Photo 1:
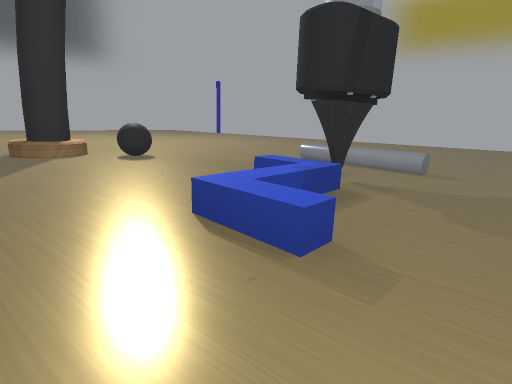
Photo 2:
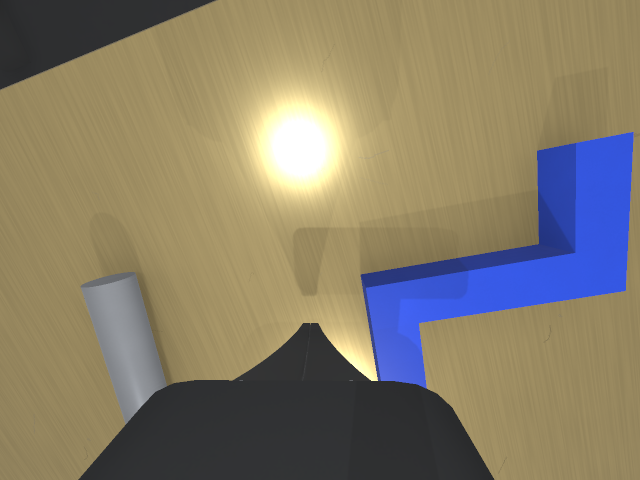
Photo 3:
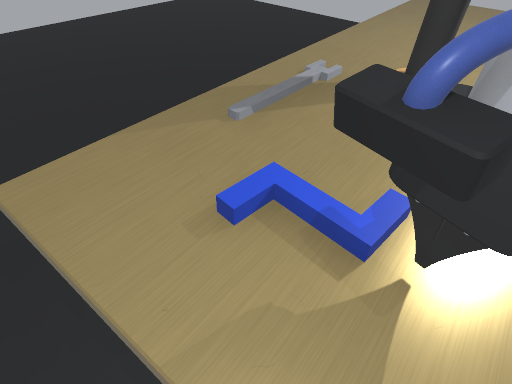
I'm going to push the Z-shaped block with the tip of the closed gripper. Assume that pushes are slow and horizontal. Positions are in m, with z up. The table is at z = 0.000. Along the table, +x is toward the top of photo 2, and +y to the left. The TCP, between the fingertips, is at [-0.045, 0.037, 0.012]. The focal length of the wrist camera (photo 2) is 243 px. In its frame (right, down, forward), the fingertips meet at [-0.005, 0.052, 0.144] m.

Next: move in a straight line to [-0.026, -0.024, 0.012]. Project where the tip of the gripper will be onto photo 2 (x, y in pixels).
[417, 299]

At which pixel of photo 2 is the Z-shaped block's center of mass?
[481, 282]

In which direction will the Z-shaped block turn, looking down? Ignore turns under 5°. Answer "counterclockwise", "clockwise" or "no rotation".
no rotation
